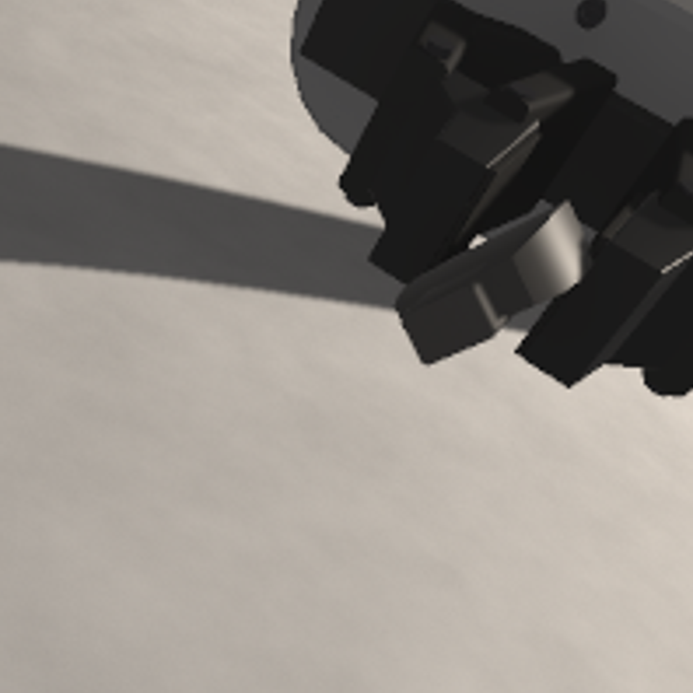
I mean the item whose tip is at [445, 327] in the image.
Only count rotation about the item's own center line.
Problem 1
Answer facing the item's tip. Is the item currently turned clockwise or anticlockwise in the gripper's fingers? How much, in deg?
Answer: clockwise, 31°
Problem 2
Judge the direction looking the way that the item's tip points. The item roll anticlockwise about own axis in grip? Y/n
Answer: yes
